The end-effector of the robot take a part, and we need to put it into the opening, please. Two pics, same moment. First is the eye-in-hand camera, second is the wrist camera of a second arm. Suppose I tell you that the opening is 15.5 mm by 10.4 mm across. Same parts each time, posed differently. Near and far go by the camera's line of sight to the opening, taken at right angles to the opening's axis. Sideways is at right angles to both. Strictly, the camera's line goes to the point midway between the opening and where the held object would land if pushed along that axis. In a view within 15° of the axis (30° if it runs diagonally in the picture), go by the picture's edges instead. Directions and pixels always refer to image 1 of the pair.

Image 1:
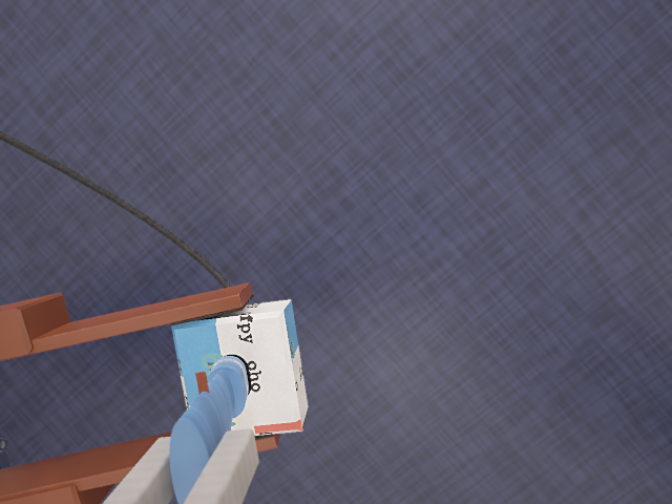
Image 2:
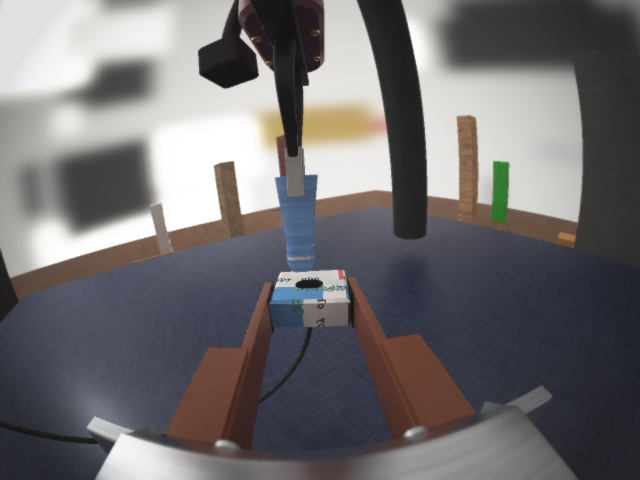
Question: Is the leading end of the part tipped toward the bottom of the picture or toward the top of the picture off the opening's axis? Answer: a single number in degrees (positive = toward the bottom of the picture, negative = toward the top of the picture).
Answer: 1
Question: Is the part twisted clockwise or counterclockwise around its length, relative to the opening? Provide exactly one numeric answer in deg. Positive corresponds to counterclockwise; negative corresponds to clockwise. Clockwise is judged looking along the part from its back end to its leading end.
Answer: 0
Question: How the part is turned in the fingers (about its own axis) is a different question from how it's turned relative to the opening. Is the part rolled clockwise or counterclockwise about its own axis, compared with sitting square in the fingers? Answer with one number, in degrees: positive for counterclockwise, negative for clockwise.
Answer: 0
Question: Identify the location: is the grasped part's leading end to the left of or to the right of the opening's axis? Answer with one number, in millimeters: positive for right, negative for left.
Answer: 2.0
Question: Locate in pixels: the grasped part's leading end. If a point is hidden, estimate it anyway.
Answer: (233, 374)
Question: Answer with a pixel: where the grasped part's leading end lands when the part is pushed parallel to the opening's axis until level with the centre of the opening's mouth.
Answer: (239, 365)

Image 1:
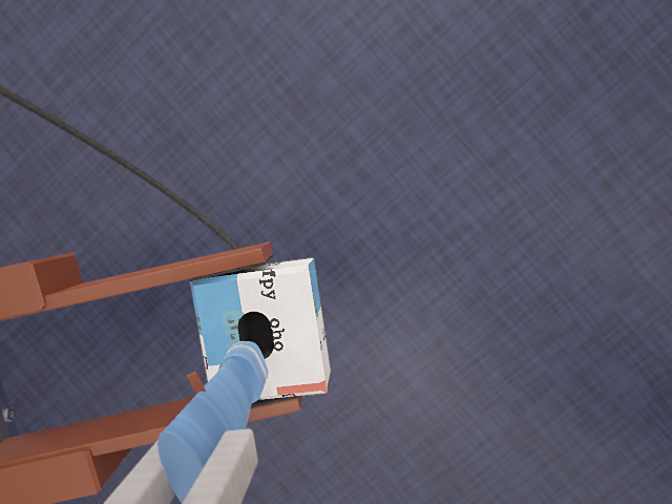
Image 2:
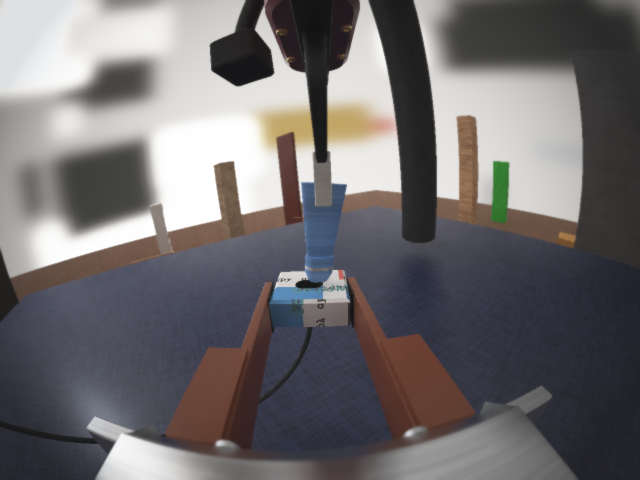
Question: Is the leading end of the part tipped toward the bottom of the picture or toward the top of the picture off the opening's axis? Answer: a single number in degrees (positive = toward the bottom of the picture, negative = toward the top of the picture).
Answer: -6
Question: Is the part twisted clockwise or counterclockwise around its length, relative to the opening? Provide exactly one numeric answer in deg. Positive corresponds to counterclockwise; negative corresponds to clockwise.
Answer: 13
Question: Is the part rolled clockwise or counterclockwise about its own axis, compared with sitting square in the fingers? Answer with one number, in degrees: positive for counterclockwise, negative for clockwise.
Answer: 13
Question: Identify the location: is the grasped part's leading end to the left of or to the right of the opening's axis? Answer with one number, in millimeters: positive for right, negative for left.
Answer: -0.6
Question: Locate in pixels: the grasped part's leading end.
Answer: (251, 356)
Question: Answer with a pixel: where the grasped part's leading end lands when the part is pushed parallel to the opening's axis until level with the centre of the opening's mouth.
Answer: (254, 352)

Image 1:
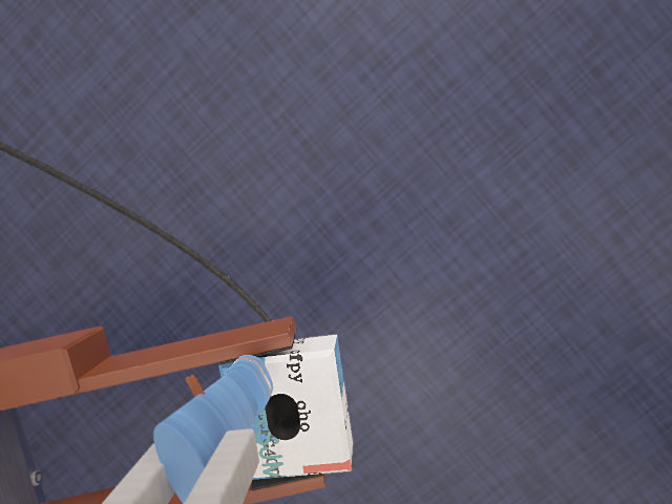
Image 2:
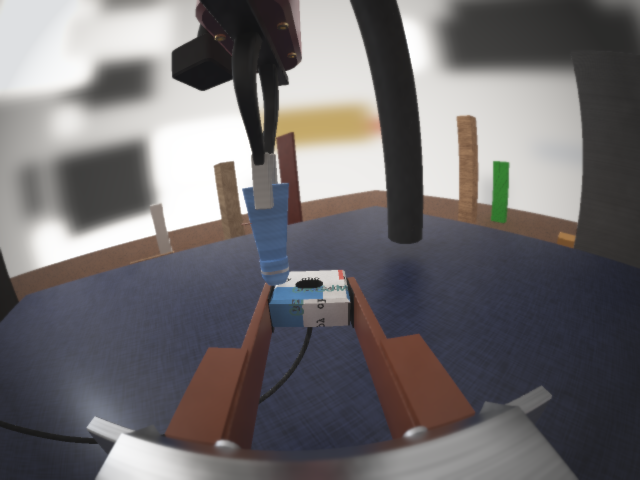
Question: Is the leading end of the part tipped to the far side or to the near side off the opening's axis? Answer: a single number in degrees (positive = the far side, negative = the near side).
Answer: 1
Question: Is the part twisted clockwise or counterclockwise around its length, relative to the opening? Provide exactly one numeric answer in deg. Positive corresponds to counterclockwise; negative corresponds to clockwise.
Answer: 20
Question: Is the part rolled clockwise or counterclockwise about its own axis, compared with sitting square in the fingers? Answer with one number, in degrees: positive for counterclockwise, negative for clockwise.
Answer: 20
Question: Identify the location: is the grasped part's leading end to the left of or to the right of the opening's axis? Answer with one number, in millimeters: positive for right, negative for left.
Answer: -13.2
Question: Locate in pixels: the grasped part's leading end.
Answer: (256, 372)
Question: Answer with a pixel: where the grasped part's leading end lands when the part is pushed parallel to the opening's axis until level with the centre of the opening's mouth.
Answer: (259, 367)

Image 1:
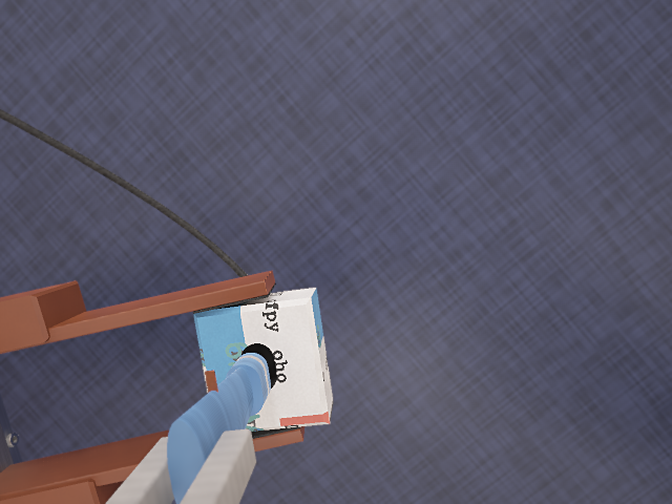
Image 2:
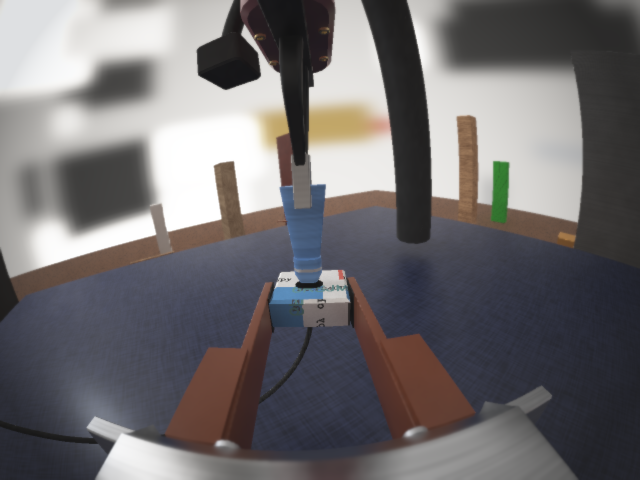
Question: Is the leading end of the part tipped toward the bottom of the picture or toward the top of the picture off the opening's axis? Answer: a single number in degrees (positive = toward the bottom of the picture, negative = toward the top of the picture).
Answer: 0
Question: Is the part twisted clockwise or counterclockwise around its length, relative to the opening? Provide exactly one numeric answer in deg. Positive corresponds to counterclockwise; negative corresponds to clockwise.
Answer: 0
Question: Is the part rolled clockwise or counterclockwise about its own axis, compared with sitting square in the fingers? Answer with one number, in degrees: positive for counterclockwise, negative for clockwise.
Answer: 0
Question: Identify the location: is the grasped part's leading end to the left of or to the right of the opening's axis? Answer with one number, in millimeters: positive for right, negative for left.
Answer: 0.0
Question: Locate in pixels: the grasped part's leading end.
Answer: (257, 370)
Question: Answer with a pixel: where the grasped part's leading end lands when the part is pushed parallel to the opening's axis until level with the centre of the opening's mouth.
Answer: (258, 367)

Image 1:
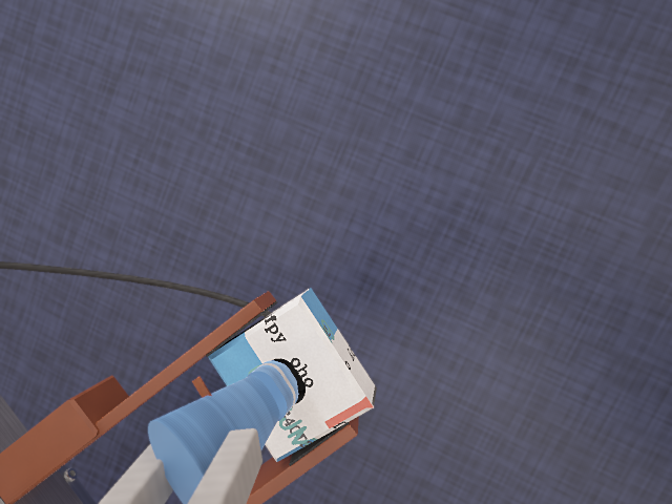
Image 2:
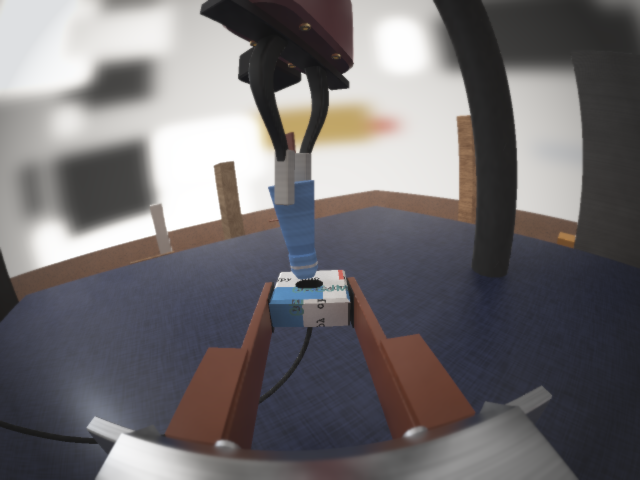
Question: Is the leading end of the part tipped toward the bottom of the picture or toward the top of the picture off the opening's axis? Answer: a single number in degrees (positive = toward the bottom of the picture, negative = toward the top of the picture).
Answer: 2
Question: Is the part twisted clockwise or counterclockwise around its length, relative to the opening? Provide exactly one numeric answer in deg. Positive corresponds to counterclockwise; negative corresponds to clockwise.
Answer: 2
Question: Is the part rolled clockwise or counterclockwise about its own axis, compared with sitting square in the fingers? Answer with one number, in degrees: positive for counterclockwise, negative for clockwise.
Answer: 27
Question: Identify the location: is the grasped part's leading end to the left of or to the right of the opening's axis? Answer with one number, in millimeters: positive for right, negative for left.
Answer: 0.8
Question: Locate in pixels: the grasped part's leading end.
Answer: (283, 378)
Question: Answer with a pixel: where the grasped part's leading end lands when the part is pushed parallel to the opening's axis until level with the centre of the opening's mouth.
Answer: (287, 373)
